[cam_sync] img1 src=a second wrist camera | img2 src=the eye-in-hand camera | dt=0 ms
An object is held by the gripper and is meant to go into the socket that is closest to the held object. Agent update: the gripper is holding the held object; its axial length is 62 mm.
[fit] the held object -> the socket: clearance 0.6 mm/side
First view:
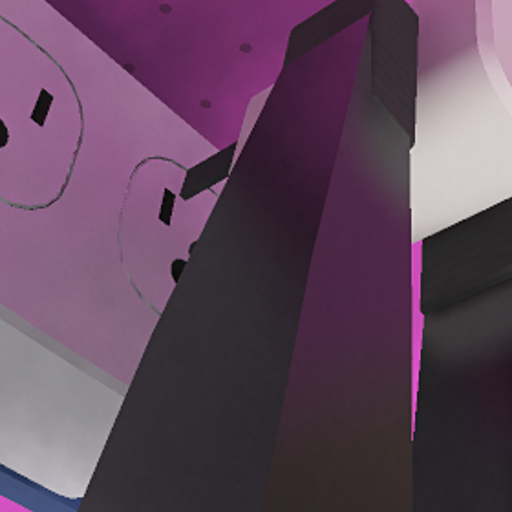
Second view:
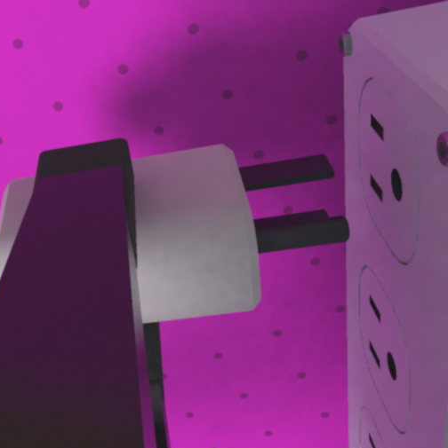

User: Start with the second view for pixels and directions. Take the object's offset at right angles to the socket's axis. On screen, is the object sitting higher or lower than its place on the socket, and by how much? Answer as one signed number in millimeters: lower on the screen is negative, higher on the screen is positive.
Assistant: -5.8 mm

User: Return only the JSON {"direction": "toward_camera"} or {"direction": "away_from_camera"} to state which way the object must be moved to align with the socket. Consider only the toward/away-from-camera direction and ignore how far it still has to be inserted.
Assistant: {"direction": "away_from_camera"}
